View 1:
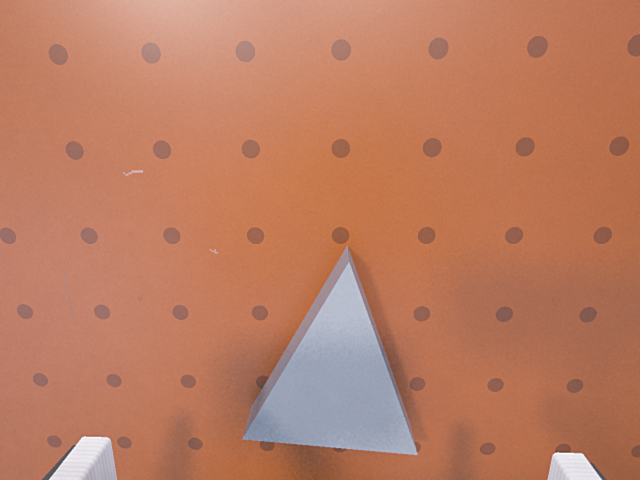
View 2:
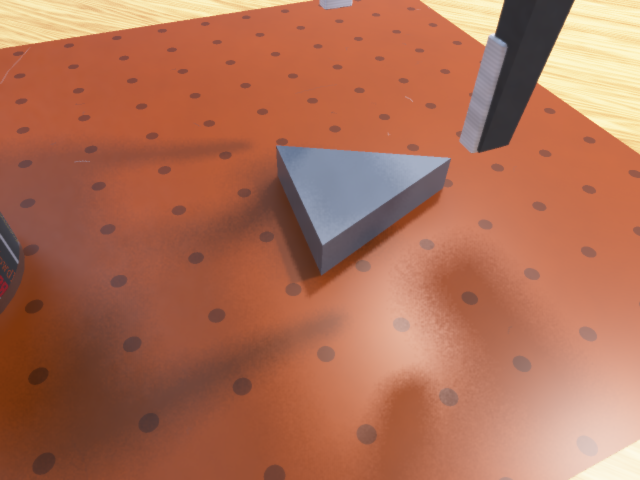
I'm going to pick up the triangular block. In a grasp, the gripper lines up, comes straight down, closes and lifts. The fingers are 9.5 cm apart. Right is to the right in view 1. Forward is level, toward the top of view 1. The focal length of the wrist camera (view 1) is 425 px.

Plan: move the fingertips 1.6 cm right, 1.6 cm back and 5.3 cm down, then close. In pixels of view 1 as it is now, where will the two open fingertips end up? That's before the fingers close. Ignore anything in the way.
[241, 381] and [515, 389]

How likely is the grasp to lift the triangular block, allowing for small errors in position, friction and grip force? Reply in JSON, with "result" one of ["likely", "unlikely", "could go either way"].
{"result": "likely"}
